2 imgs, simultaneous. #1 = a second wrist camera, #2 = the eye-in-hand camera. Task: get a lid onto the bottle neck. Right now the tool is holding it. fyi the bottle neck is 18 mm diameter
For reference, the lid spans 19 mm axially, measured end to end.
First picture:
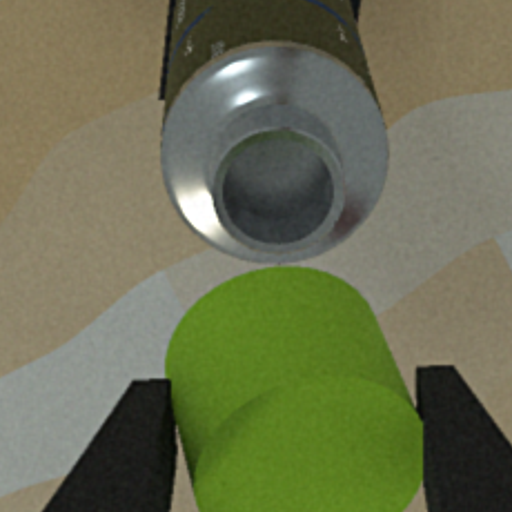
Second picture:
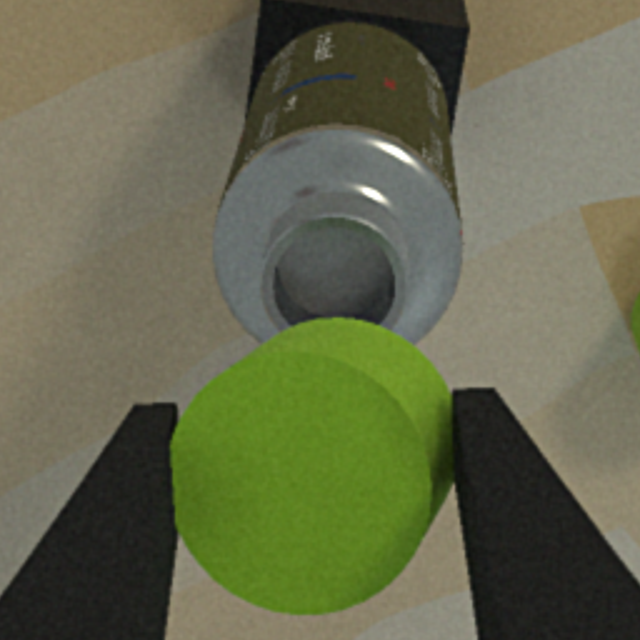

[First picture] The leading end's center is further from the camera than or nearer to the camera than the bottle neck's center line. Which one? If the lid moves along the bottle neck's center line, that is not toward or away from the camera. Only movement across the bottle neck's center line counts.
further
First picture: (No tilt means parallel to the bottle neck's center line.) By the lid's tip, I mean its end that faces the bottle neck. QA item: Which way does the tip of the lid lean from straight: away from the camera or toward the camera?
The tip leans 11° toward the camera.
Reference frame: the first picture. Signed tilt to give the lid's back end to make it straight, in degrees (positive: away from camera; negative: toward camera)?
-11°
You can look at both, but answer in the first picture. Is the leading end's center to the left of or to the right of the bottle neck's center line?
left
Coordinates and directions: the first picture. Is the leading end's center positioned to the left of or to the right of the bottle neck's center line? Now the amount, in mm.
left, 2.1 mm
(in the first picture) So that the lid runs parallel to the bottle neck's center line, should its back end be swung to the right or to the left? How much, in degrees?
left, 9°
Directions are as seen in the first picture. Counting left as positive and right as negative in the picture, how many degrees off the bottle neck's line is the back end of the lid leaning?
-9°
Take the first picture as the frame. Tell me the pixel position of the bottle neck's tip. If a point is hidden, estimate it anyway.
(278, 192)
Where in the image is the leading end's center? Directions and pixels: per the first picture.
(272, 356)
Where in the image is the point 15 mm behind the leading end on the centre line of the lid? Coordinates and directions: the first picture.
(303, 445)
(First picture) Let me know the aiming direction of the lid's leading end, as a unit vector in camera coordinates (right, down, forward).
[-0.21, -0.59, 0.78]
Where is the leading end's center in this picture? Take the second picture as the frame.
(340, 437)
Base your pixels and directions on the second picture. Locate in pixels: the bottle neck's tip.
(334, 286)
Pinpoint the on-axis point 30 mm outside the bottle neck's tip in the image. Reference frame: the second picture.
(325, 377)
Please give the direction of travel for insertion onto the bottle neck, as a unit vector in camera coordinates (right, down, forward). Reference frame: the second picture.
[0.04, -0.37, 0.93]
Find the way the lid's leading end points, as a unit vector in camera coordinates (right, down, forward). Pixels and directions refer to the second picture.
[0.21, -0.19, 0.96]
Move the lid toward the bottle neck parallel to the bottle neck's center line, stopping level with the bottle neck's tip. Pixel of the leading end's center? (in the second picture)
(351, 280)
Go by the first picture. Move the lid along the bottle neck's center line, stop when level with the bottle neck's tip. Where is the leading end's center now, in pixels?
(262, 198)
